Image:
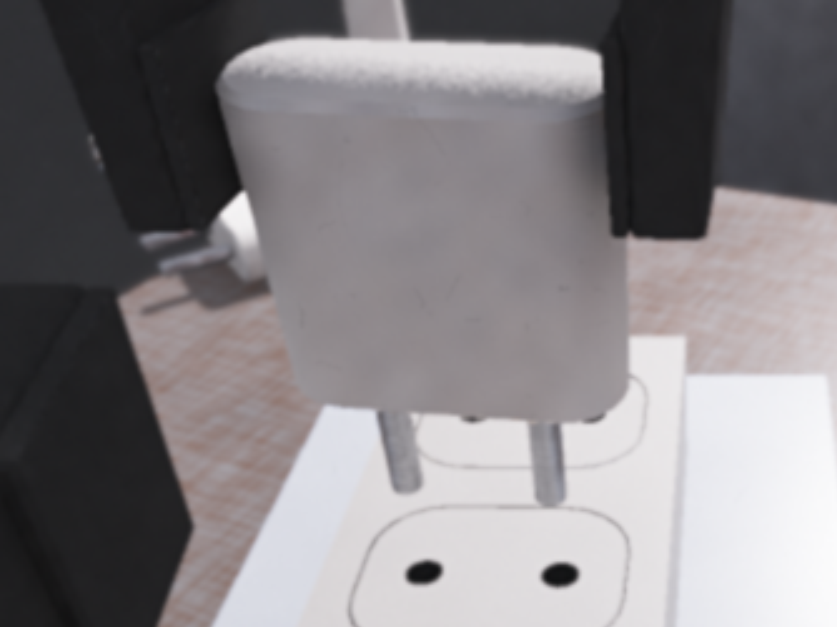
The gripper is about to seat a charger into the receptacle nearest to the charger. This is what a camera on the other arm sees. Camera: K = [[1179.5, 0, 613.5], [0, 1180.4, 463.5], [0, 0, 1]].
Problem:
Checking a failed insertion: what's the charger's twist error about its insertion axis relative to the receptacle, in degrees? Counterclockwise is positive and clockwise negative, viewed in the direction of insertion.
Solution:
-3.3°
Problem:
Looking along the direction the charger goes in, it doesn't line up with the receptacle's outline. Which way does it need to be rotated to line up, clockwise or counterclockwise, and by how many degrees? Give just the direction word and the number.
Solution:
counterclockwise 3.3
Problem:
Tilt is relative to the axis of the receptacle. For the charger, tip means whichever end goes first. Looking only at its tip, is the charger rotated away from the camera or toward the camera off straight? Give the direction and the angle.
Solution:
Away from the camera, 7.0°
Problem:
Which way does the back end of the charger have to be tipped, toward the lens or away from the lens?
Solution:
Away from the lens
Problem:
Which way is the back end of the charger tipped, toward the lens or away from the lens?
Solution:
Toward the lens
